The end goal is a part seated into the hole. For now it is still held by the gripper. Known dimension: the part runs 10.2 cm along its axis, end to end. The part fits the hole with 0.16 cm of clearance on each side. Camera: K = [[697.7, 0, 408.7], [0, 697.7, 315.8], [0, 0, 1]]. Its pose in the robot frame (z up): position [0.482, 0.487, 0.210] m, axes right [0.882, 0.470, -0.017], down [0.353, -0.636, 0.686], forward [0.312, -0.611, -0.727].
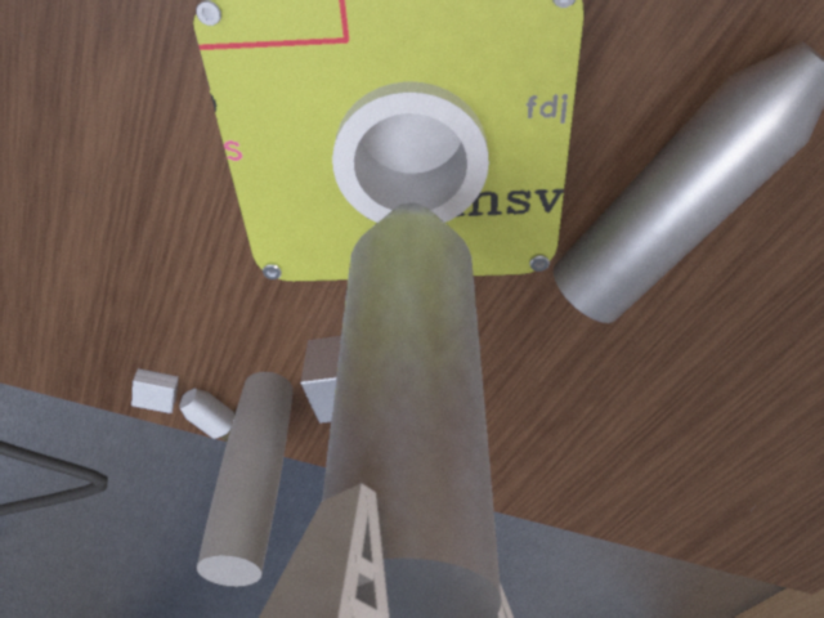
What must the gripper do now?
It's lined up and straight, so slide it straight in.

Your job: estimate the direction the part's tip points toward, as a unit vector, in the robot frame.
[-0.01, 0.00, -1.00]

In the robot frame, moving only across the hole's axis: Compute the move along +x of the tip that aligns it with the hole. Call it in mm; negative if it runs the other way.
-1.1

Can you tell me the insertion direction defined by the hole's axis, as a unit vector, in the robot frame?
[0.00, 0.00, -1.00]

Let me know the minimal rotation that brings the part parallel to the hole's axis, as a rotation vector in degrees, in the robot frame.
[0, 0, 0]
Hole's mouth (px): (410, 166)
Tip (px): (411, 223)
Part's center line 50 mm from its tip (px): (409, 363)
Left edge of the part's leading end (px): (386, 223)
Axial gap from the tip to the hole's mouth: 27.2 mm
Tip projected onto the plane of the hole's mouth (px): (413, 168)
